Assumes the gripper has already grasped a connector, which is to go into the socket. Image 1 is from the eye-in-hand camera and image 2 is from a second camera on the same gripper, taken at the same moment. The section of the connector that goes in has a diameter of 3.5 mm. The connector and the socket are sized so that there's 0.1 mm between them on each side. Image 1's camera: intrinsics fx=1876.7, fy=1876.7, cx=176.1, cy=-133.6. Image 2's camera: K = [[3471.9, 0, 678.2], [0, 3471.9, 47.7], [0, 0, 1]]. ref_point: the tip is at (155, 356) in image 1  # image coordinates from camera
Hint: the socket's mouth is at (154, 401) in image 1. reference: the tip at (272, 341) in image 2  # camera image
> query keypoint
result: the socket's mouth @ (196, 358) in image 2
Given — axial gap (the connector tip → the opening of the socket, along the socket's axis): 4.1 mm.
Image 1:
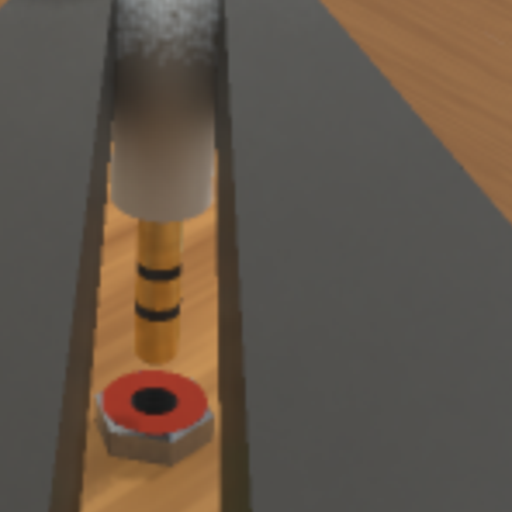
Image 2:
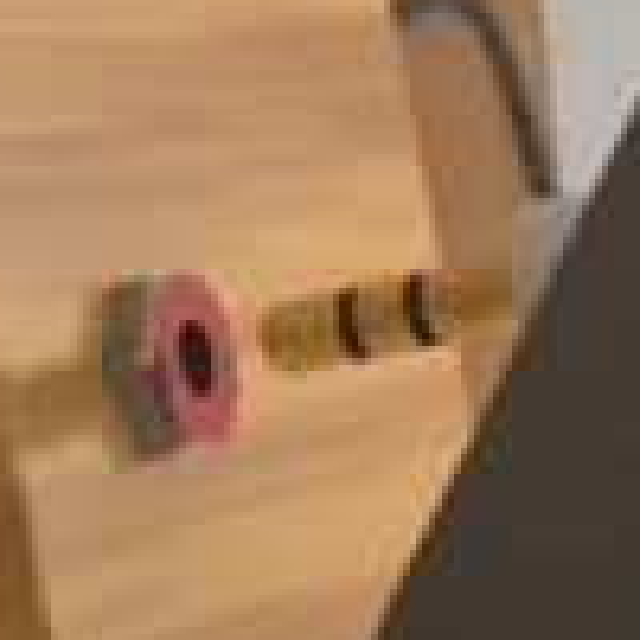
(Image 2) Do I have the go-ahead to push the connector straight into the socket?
Yes. It's lined up and straight, so push it straight in.

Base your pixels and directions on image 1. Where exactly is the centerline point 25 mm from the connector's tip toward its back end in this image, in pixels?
(166, 63)

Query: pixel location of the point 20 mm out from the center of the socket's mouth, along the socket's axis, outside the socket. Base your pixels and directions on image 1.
(162, 174)

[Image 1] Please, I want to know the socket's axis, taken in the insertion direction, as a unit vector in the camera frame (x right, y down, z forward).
[-0.03, 0.95, 0.32]

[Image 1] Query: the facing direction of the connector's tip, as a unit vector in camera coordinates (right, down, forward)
[-0.03, 0.95, 0.32]

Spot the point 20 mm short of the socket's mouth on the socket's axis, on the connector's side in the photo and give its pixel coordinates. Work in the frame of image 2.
(580, 279)

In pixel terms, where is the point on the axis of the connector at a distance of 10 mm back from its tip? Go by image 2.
(464, 301)

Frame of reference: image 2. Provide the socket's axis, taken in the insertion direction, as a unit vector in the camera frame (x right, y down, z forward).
[-0.93, 0.21, 0.31]

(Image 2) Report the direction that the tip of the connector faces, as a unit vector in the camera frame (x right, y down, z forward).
[-0.93, 0.21, 0.31]

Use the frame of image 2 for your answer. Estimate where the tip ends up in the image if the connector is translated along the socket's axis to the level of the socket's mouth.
(196, 357)

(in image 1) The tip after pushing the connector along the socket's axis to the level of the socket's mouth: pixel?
(154, 400)
